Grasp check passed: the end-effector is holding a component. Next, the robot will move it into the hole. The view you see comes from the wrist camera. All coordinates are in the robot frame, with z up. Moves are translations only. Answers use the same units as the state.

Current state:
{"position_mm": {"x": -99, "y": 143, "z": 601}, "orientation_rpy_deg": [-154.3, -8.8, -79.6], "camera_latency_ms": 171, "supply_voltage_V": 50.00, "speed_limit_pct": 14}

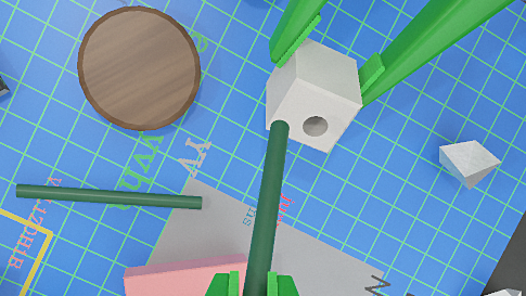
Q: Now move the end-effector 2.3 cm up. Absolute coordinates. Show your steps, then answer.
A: Now at {"x": -99, "y": 143, "z": 601}
Move by {"x": 0, "y": 0, "z": 23}
x: -99 + 0 = -99
y: 143 + 0 = 143
z: 601 + 23 = 624
So: {"x": -99, "y": 143, "z": 624}
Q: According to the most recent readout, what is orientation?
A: [-154.3, -8.8, -79.6]
